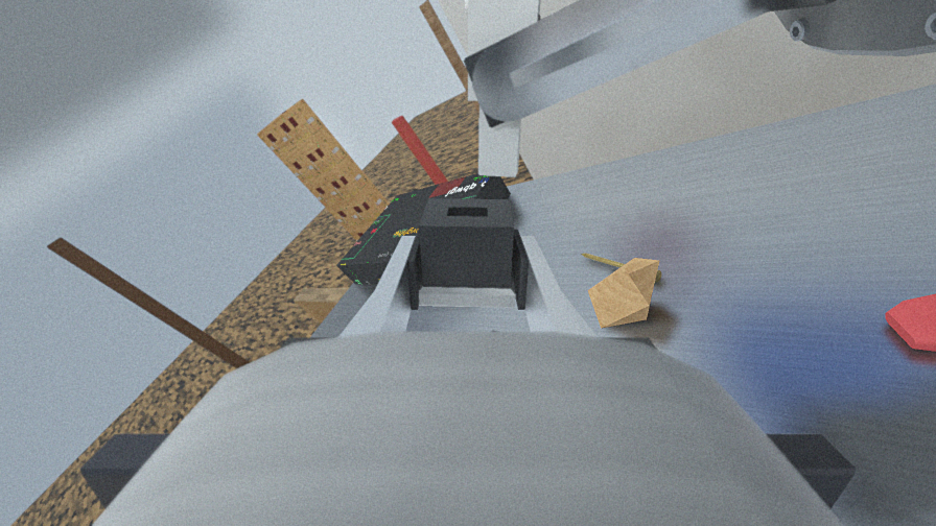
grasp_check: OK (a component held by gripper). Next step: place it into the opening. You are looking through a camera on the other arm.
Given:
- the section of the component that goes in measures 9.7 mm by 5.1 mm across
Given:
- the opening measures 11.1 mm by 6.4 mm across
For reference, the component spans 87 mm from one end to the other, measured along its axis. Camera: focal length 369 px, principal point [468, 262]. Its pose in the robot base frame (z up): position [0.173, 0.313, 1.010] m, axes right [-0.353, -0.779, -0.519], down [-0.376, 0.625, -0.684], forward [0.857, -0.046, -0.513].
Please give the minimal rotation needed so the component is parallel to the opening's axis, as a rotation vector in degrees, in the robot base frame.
[-1, -2, -1]
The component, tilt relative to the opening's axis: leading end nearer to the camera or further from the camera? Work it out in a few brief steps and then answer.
If it were straight, the component would be seen about 73° from end-on
It's seen about 75° from end-on
Its back end leans 75 - 73 = 2° further from the camera, so its leading end points nearer to the camera
So: Nearer
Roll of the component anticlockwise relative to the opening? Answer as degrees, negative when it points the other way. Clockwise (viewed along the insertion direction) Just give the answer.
-10
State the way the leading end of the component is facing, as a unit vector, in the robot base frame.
[0.07, 0.53, -0.85]
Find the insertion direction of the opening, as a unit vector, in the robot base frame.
[0.11, 0.51, -0.85]
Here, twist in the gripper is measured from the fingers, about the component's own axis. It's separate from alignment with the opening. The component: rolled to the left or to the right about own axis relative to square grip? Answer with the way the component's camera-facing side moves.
Left
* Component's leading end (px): [498, 173]
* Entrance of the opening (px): [467, 211]
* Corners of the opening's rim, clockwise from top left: [448, 207], [487, 207], [487, 216], [446, 216]
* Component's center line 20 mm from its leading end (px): [501, 89]
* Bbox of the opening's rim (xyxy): [446, 207, 487, 216]
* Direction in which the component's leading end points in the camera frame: [0.00, 0.88, 0.47]
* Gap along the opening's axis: 10.7 mm
